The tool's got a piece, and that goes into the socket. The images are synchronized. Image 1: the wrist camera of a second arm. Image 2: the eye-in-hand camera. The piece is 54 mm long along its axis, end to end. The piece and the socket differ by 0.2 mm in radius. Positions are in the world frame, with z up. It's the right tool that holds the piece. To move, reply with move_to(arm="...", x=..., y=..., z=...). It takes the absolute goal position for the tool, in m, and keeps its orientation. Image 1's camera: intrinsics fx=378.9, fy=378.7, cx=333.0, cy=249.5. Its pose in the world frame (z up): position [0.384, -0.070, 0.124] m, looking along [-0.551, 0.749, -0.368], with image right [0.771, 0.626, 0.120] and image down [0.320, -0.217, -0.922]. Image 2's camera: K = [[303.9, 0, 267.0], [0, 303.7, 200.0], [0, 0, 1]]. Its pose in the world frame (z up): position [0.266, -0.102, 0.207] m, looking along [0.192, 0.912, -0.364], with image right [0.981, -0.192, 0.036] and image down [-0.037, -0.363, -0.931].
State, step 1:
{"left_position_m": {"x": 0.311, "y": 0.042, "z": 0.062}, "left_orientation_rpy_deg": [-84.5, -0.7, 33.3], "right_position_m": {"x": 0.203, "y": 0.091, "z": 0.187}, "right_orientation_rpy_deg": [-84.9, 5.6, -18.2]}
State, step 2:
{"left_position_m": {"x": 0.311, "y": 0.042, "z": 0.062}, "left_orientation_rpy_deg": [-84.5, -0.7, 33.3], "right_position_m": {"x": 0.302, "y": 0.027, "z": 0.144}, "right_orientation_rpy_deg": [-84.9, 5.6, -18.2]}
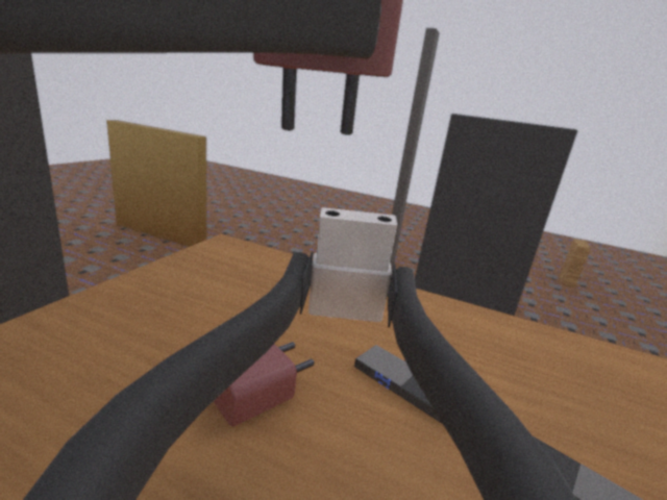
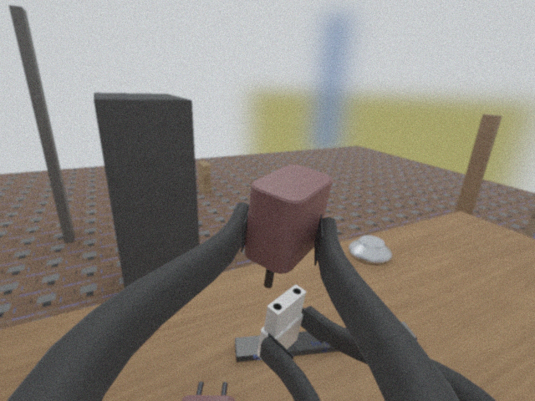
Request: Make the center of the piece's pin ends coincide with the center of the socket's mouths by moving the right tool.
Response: move_to(arm="right", x=0.313, y=0.042, z=0.116)
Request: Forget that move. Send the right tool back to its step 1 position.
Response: move_to(arm="right", x=0.203, y=0.091, z=0.187)
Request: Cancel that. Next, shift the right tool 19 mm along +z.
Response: move_to(arm="right", x=0.302, y=0.027, z=0.163)
